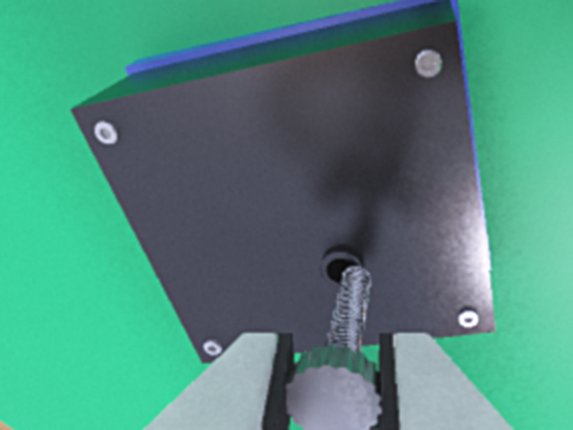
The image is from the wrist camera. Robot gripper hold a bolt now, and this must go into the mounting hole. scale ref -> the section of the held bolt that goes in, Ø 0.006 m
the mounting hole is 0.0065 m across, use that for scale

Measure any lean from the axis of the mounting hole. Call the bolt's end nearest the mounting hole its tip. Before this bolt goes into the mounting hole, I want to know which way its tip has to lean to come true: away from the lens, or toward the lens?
Toward the lens
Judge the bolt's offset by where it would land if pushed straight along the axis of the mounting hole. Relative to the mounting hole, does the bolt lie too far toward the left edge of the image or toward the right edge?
It lies too far toward the right edge.
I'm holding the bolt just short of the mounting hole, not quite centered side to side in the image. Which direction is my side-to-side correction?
Leftward.
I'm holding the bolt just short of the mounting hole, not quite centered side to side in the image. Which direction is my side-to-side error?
Rightward.
